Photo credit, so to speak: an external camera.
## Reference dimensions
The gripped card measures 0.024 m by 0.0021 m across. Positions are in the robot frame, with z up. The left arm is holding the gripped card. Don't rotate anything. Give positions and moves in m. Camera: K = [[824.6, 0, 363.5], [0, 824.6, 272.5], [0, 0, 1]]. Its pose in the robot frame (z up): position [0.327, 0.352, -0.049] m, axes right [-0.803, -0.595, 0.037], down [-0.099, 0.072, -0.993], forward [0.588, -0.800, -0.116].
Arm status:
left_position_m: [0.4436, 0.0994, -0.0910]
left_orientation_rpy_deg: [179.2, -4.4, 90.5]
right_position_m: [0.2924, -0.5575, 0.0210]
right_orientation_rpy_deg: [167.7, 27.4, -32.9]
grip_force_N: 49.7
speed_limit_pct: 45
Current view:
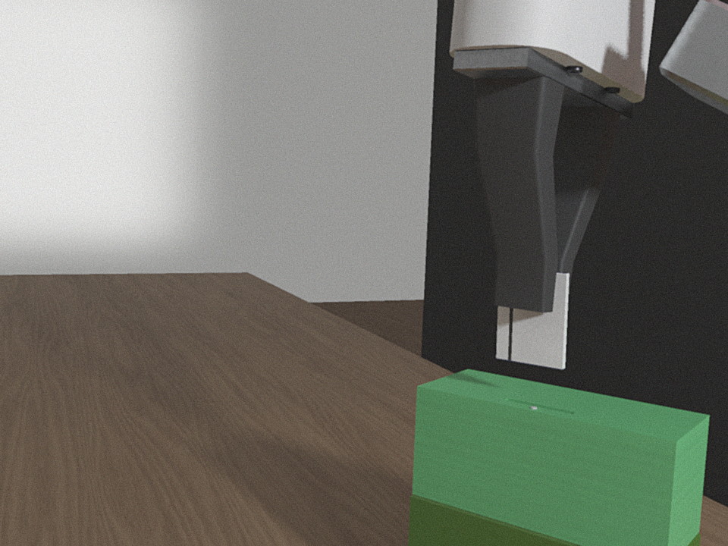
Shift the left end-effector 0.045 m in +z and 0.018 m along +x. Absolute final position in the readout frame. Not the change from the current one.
[0.4616, 0.0994, -0.0460]
